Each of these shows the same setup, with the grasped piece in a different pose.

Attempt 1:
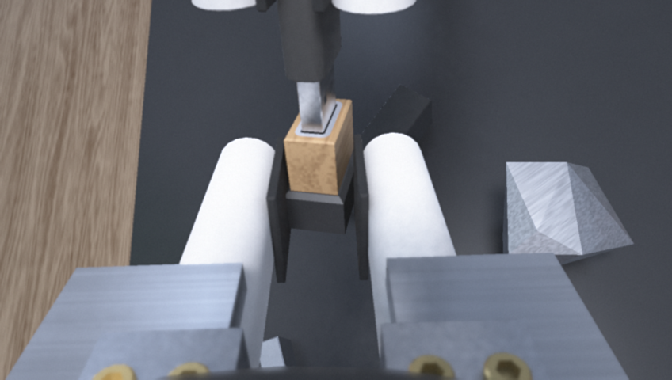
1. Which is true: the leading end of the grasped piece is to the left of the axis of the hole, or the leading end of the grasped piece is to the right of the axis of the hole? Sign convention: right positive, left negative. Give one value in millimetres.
0.0
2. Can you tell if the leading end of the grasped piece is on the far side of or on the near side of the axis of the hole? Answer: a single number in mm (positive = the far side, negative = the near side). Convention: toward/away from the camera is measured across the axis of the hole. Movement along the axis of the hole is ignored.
0.0
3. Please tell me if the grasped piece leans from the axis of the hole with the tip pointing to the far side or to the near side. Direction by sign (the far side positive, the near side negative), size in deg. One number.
0.0
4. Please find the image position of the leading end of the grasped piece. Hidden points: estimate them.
(319, 117)
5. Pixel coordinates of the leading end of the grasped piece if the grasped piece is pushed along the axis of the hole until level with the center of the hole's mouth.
(319, 117)

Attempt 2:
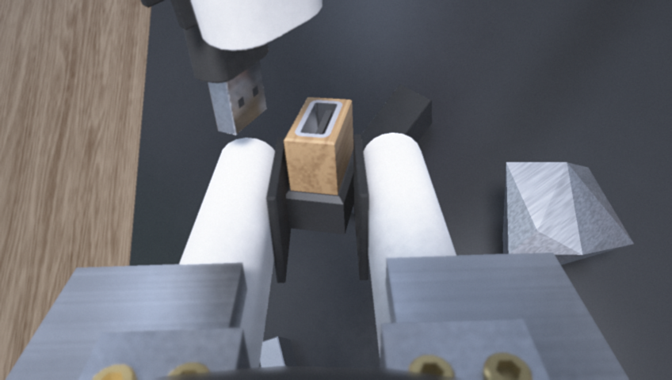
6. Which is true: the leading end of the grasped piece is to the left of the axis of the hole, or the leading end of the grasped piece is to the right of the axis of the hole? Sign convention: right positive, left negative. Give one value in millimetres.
-15.8
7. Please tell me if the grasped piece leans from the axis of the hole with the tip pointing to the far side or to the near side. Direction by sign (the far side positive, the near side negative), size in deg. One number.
-2.2
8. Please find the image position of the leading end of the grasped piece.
(243, 120)
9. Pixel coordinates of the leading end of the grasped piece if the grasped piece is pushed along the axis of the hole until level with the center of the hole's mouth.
(243, 121)

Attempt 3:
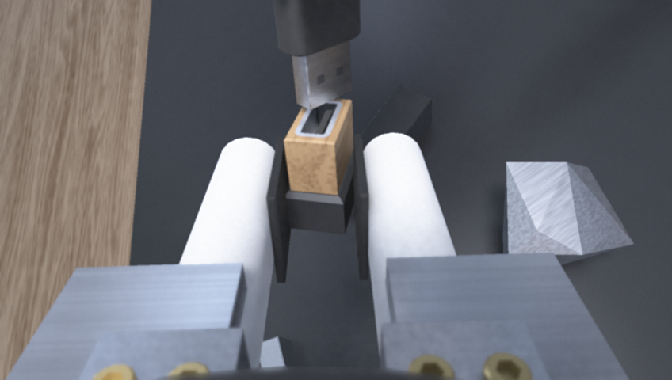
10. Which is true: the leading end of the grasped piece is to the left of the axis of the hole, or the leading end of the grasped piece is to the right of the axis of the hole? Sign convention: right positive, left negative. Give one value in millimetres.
1.4
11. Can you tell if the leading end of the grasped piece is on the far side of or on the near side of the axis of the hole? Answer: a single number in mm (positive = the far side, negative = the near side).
4.3
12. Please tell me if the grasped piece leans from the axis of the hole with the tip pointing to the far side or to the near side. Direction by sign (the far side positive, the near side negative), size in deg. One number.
-2.2
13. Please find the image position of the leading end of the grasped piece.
(324, 97)
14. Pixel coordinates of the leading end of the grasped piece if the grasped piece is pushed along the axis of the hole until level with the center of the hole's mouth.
(325, 107)

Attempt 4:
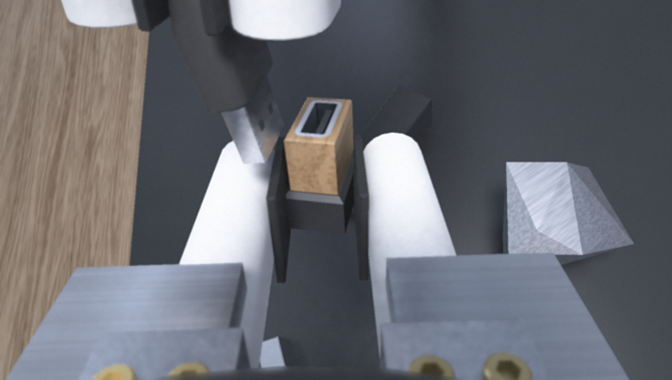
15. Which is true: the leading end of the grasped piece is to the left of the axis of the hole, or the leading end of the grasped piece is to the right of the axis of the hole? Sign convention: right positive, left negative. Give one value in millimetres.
-11.2
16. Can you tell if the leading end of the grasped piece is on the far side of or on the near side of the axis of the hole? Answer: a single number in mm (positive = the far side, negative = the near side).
-12.4
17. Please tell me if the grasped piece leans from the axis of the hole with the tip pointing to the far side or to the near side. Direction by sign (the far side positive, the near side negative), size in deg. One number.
-1.7
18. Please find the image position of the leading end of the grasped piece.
(264, 144)
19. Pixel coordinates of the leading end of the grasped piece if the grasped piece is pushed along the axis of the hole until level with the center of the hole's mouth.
(267, 157)

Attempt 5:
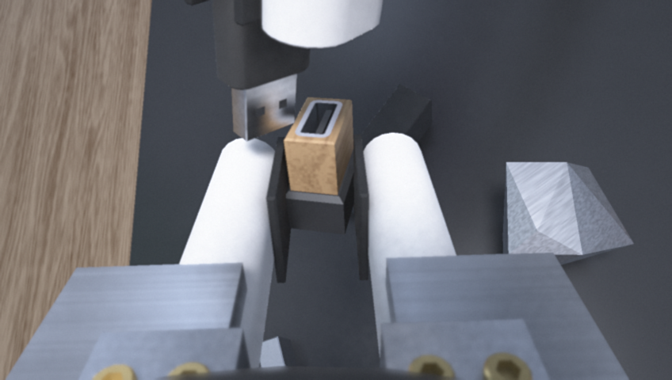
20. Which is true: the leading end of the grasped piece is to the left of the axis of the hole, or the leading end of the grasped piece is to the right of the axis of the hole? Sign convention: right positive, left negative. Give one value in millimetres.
-11.4
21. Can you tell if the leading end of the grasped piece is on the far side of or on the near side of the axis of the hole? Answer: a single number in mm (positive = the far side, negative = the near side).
-3.4
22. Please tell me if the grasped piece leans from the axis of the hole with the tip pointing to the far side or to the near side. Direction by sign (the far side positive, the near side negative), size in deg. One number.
2.5
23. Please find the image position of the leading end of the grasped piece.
(264, 127)
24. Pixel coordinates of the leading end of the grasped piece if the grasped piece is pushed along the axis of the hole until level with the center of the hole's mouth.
(265, 132)

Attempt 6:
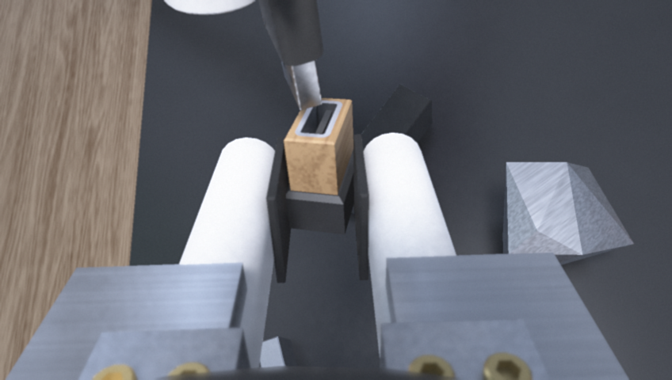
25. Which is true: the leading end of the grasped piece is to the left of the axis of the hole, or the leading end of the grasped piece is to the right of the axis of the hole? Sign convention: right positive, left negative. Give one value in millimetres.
-2.9
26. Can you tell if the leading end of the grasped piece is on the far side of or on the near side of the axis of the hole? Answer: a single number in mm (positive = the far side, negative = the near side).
0.8
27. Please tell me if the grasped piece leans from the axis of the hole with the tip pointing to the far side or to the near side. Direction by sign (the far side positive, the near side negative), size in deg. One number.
11.8
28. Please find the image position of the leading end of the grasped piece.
(302, 90)
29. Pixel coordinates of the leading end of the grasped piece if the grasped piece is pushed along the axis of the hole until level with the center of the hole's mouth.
(305, 117)
